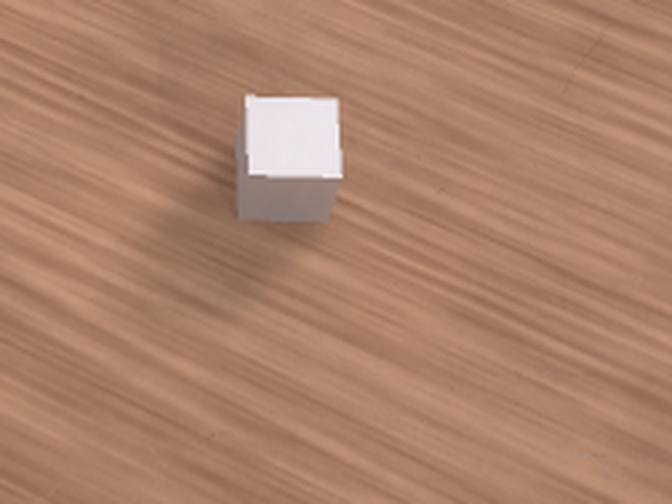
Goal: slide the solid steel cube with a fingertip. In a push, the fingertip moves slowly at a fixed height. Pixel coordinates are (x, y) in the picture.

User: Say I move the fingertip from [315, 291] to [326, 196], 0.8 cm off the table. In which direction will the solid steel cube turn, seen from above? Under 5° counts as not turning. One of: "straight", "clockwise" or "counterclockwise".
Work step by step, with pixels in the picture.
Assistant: In the picture, it goes mostly up.
The center of mass is at [286, 160]. Projected to the push's height, it's at [285, 166].
The push's line passes right of the center of mass.
Pushing up, right of the center of mass, turns it counterclockwise.
Answer: counterclockwise
